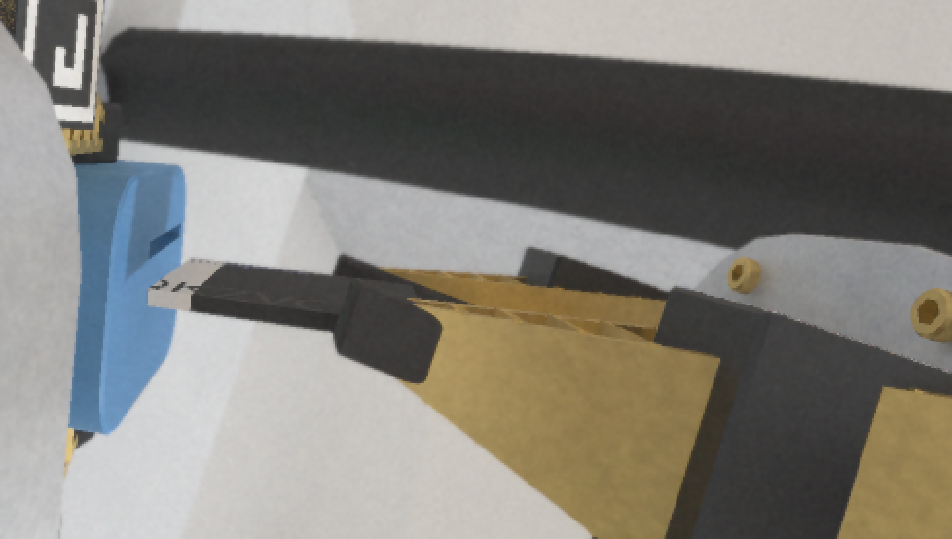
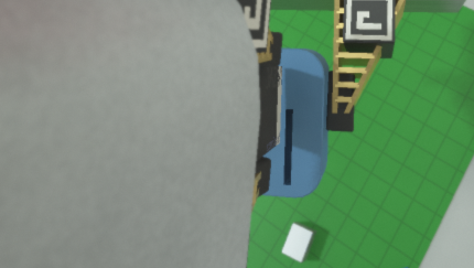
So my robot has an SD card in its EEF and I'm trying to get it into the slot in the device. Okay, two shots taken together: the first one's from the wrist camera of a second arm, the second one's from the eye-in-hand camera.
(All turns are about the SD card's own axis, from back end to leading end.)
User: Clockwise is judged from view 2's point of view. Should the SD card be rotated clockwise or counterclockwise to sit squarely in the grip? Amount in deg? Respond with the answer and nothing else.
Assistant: clockwise, 4.4 deg
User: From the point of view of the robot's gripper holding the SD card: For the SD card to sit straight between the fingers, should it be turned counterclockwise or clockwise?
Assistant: clockwise
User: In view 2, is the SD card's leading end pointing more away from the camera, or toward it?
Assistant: away
